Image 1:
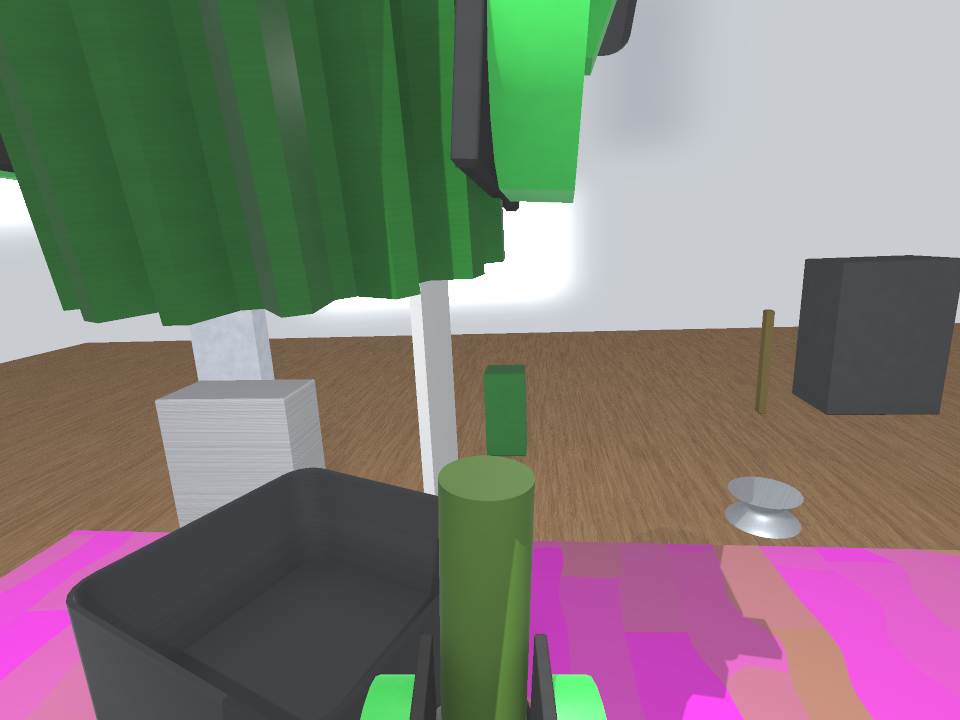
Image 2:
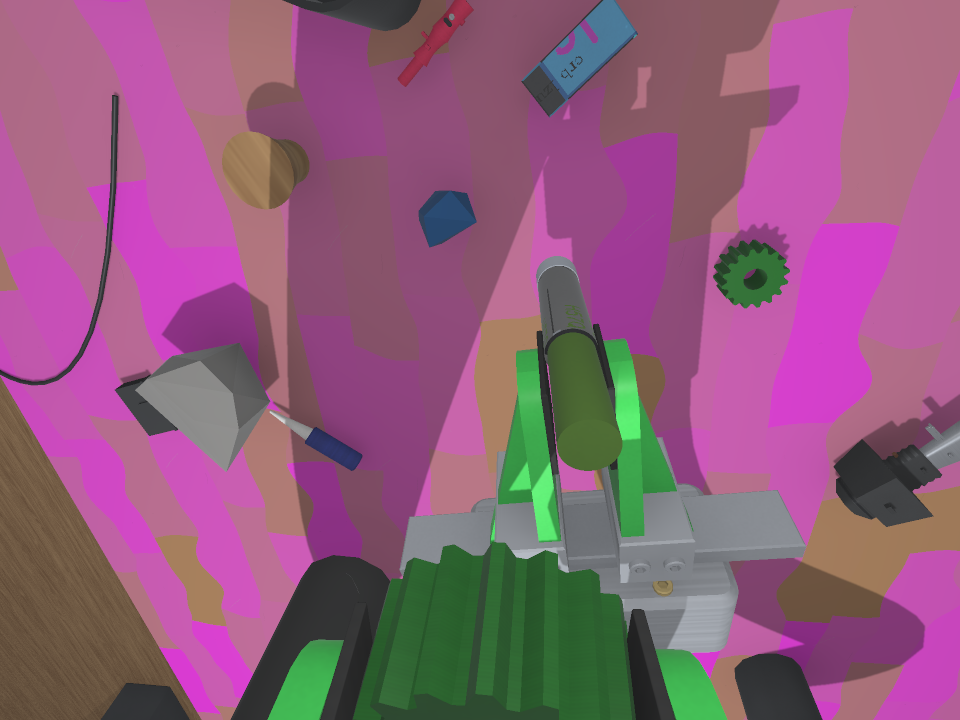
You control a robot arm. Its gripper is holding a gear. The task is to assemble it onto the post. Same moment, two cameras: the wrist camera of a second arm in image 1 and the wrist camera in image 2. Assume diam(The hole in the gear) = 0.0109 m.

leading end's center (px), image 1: (308, 268)
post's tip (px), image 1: (486, 476)
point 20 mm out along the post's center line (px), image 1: (488, 285)
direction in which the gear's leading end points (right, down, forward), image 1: [0.06, 0.94, 0.34]
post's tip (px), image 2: (589, 445)
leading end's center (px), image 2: (504, 614)
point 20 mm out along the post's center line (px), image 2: (609, 548)
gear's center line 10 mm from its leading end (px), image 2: (497, 700)
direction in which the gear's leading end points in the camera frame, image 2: [0.11, -0.58, 0.81]
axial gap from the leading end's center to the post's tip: 22.1 mm
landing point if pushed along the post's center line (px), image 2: (507, 493)
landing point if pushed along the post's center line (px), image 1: (326, 519)
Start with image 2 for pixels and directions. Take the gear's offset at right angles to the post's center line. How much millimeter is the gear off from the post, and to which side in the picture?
13.8 mm to the left
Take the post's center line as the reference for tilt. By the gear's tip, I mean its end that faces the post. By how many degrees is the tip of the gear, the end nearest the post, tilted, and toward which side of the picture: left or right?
4° to the right
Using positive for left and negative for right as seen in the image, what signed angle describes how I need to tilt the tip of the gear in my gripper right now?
4°
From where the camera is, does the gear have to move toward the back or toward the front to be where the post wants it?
front
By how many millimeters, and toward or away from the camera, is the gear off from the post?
9.2 mm away from the camera.
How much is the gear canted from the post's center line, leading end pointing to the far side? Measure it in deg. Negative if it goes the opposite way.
-6
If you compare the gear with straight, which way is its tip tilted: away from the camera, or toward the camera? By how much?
Toward the camera, 6 degrees
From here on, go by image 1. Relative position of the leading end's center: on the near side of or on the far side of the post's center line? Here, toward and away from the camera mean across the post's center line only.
near side
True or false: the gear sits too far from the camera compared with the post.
False
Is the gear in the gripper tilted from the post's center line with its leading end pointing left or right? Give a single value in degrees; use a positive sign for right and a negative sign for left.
5
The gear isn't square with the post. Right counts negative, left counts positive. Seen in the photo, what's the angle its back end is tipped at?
5°
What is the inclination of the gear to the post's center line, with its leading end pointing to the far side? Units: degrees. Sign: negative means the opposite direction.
6
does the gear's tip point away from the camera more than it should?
yes
